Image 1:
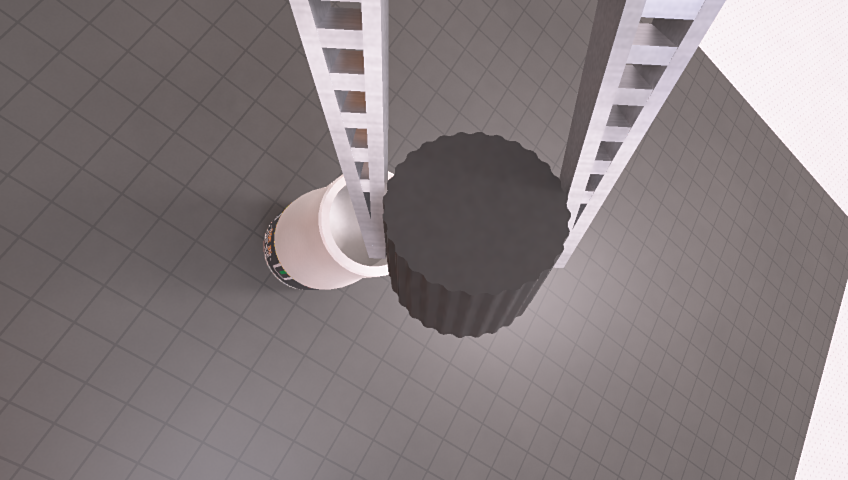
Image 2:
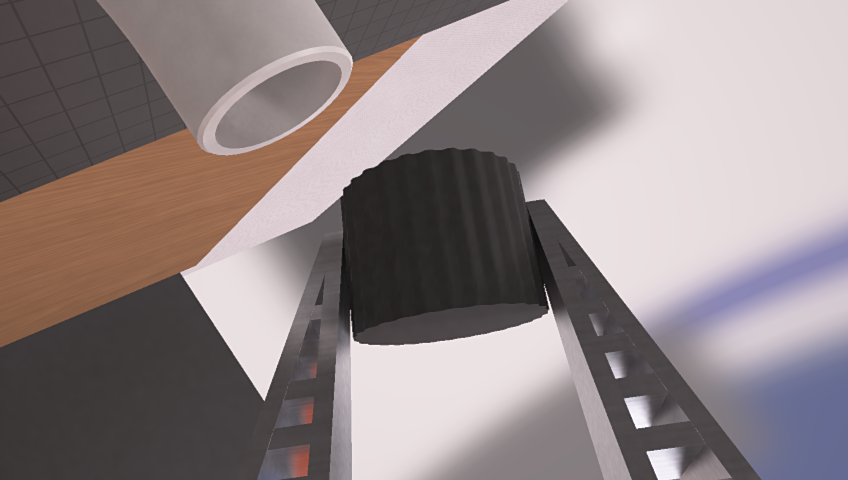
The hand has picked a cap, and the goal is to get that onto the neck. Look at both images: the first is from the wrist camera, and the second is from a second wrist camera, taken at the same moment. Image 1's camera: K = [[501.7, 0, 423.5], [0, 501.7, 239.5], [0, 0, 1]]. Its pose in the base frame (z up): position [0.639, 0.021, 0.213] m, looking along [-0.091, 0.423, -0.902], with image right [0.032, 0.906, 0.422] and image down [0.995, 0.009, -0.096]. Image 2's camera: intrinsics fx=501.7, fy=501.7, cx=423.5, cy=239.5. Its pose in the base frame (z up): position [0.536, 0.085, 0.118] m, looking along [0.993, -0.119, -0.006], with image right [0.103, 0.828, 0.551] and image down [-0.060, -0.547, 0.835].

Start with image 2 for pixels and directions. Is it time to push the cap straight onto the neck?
Not yet. Swing the cap's rear end 23.9° right and 20.1° away from the camera, pivoting on its leading end. Shift the cap 14.2 mm left and 11.5 mm towards the camera. Then push it straight on.
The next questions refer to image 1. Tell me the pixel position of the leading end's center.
(463, 264)
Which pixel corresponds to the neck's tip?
(373, 221)
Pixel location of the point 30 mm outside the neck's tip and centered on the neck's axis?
(419, 203)
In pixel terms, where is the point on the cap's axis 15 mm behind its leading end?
(470, 235)
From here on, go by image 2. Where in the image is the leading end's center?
(430, 193)
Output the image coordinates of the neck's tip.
(281, 107)
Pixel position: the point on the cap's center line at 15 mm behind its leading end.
(441, 266)
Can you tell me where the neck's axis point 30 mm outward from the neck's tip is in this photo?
(376, 251)
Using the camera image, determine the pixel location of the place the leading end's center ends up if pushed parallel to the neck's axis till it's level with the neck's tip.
(357, 83)
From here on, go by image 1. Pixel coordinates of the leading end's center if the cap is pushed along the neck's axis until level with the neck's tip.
(417, 269)
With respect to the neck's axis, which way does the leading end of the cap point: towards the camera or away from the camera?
away
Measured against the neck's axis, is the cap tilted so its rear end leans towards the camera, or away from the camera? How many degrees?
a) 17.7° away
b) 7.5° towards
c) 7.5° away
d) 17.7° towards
d
